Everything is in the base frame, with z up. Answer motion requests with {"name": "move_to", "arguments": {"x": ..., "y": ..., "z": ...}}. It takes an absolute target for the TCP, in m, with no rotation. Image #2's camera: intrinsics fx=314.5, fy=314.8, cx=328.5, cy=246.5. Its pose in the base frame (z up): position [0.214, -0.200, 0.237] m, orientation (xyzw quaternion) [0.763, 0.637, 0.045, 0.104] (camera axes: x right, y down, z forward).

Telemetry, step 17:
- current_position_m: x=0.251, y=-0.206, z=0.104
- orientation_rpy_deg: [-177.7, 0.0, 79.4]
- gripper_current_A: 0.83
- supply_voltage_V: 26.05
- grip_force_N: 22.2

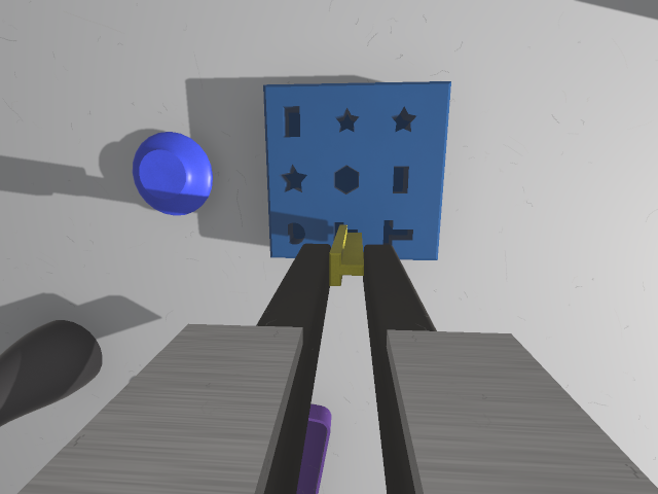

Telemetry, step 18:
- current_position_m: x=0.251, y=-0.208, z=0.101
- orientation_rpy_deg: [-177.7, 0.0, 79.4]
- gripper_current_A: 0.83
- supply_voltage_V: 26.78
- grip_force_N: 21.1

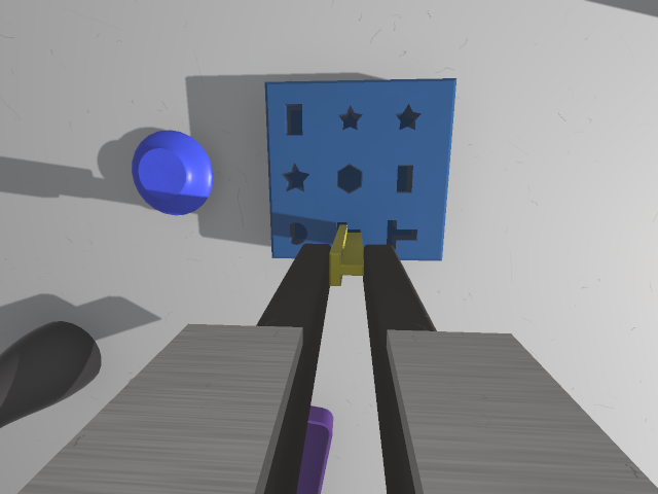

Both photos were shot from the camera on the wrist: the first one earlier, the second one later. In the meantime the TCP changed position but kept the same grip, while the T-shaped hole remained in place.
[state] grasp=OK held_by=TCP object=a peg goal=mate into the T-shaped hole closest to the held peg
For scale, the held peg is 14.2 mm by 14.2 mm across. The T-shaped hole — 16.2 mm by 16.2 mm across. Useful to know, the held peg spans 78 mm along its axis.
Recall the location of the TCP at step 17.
x=0.251, y=-0.206, z=0.104
